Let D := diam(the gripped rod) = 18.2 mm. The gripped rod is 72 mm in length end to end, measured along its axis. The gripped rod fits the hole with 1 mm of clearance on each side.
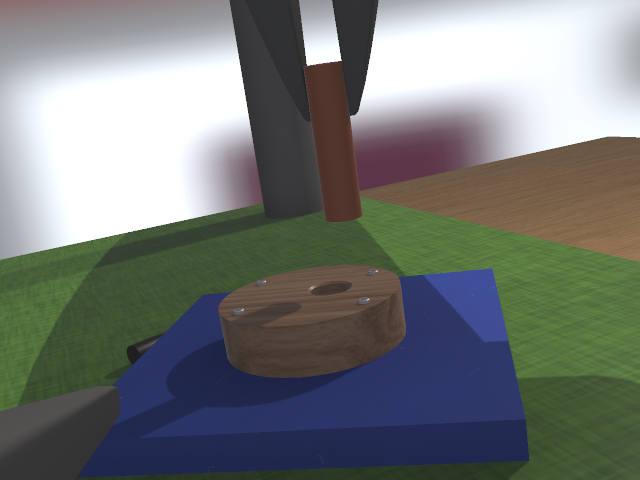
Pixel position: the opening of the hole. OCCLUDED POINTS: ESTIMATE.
[329, 287]
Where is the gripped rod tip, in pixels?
[343, 216]
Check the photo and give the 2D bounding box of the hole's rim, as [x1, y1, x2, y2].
[309, 281, 350, 294]
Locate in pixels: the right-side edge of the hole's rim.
[350, 285]
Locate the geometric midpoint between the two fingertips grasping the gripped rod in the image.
[331, 118]
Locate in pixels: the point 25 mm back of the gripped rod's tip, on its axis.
[336, 165]
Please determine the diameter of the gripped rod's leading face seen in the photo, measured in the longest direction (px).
38
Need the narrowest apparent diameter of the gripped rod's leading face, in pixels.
9
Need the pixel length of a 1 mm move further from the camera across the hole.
0.6
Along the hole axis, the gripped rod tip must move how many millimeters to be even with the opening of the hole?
32.5 mm
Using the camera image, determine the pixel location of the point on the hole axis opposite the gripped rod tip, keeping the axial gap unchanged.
[319, 222]
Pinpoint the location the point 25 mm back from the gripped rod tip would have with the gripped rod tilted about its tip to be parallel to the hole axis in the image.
[336, 165]
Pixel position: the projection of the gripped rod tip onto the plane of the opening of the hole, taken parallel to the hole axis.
[352, 281]
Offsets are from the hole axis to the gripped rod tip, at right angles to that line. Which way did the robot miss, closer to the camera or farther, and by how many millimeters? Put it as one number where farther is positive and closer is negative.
+5.7 mm
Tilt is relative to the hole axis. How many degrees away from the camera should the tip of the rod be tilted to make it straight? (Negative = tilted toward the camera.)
-2°
